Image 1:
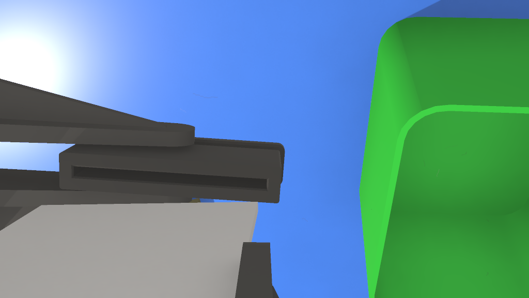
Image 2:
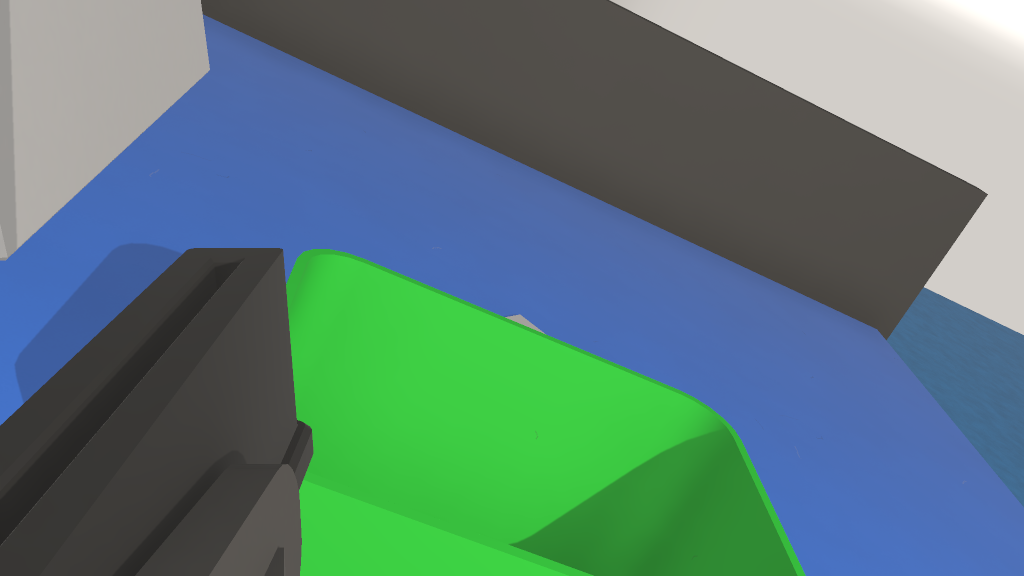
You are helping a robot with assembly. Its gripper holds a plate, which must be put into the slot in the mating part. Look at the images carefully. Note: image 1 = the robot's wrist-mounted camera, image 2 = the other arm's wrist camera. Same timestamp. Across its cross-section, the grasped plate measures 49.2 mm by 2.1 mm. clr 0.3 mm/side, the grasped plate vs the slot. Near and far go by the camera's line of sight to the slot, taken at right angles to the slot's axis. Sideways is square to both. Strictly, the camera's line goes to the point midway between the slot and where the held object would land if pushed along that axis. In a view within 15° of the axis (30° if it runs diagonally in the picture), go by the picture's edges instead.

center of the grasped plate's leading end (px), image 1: (148, 207)
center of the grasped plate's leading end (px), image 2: (128, 135)
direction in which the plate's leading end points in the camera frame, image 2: [0.02, 0.93, 0.38]
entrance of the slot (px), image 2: (136, 359)

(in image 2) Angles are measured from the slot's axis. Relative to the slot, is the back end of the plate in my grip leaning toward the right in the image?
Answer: No

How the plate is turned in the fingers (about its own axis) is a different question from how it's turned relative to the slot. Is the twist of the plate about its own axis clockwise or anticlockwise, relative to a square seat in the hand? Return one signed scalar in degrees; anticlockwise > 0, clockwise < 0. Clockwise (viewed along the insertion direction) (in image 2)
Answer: 3
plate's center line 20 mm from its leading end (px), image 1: (119, 240)
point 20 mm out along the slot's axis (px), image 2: (98, 89)

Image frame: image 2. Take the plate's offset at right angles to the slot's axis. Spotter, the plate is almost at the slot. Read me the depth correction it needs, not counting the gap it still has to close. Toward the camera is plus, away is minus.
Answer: -2.2 mm

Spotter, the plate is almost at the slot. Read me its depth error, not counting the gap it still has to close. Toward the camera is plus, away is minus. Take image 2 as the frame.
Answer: +2.2 mm

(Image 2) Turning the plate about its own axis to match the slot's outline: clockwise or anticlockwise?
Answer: clockwise

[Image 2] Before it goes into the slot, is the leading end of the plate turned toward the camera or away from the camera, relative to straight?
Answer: away

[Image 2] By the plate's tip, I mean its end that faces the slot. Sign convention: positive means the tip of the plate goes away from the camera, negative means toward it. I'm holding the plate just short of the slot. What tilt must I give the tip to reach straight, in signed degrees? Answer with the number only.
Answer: -2
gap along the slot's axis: 17.1 mm
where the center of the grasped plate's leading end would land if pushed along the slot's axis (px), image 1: (164, 185)

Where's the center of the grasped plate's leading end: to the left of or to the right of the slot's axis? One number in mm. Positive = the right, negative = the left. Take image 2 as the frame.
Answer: 1.5

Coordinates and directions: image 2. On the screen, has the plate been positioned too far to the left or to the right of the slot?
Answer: It has been positioned too far to the right.
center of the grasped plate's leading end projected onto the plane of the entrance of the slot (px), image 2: (158, 367)
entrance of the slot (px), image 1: (170, 178)
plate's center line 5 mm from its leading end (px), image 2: (115, 60)

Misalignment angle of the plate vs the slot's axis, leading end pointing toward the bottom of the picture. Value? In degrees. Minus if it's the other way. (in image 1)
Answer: 1

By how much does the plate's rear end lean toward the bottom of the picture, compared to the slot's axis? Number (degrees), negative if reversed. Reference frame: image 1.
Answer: -1
